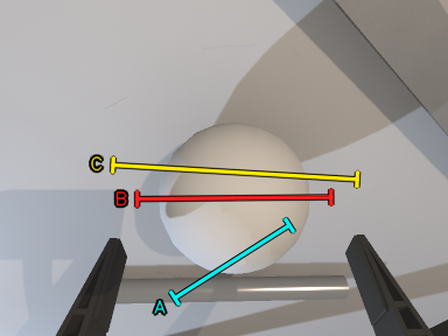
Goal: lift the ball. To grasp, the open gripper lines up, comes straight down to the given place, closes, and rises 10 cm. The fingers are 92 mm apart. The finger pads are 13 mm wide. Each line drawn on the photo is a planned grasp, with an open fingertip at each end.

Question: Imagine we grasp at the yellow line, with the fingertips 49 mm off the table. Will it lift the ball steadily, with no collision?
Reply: No.
